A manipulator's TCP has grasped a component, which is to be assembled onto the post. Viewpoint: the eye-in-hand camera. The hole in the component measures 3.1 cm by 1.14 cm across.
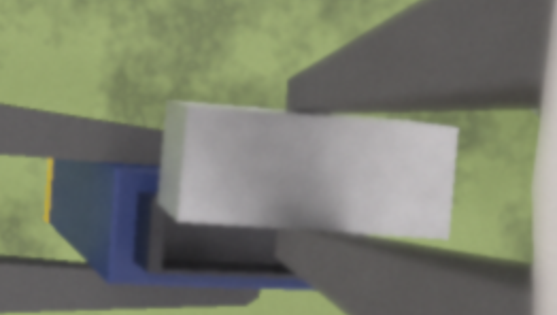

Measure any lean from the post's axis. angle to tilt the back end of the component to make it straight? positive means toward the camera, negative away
-2°
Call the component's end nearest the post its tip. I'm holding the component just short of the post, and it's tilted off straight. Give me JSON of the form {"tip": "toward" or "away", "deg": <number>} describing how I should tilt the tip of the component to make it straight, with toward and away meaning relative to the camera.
{"tip": "toward", "deg": 2}
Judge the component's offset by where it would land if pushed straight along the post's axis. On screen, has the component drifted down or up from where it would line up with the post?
Up
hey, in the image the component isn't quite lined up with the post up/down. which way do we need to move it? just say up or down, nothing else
down
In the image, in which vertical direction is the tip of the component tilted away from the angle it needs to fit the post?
Up
